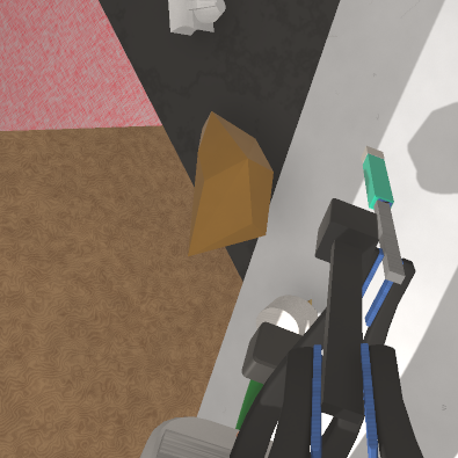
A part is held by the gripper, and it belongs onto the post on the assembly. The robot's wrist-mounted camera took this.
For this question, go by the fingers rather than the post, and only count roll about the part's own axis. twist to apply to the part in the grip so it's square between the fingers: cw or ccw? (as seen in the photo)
ccw
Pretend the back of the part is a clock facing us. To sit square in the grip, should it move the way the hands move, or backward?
It should move backward, 23.7°.
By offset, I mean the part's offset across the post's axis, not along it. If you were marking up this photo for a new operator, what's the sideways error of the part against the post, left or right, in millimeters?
Left, 14 mm
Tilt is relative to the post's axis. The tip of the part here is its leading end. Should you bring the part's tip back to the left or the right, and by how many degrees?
The left, 2.8°
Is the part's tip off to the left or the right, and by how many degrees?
The right, 2.8°
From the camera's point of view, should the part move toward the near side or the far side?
Toward the far side.
